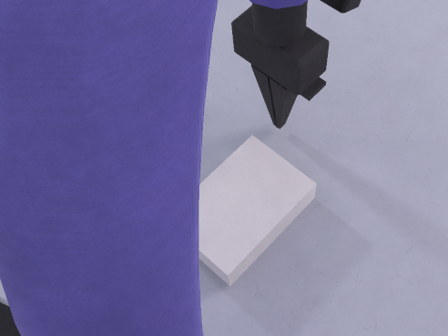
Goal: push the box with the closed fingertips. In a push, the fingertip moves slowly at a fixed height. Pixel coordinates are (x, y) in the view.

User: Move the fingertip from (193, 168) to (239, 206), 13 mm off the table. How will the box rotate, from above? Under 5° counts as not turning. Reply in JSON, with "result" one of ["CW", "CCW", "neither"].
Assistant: {"result": "neither"}

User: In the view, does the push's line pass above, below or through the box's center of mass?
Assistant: Through it

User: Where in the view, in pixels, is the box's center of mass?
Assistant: (241, 207)

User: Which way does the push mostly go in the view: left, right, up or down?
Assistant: right
